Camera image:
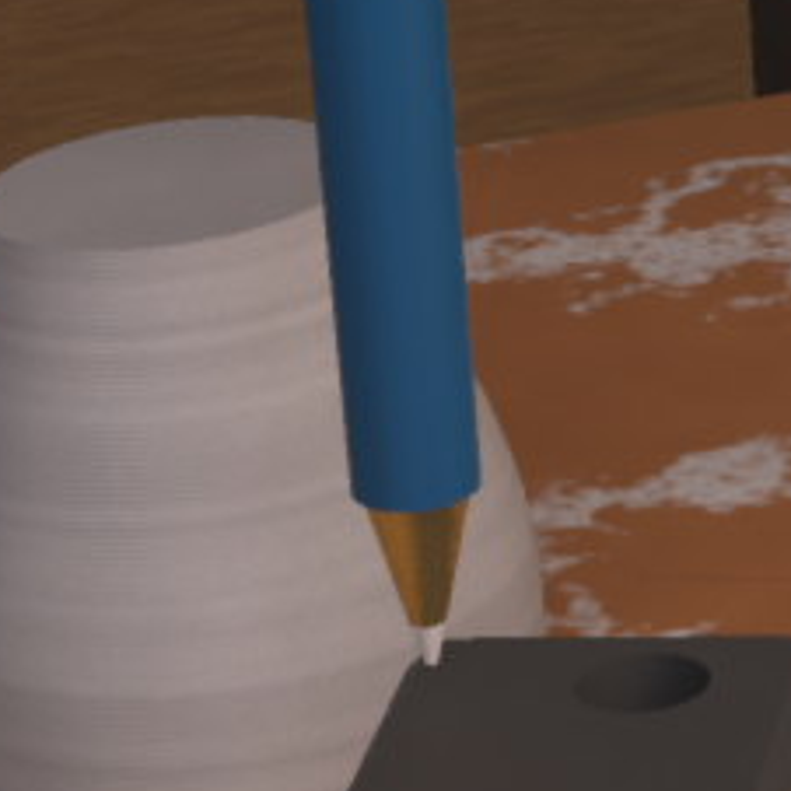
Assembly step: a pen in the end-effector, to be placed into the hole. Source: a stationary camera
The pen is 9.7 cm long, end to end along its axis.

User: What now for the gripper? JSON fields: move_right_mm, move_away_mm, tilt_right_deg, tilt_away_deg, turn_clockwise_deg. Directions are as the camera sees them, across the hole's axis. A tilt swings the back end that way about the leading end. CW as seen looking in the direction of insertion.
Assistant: {"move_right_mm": 17.1, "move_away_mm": -4.6, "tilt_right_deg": -1, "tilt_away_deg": 0, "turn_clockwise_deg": 0}
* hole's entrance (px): [641, 682]
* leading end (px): [431, 662]
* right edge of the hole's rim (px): [710, 675]
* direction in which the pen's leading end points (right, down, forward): [0.11, 0.84, 0.53]
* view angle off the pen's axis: 65.1°
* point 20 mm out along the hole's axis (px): [624, 454]
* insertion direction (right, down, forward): [0.13, 0.84, 0.52]
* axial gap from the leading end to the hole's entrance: 2 mm
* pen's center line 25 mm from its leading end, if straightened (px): [402, 378]
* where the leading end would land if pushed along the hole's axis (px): [433, 679]
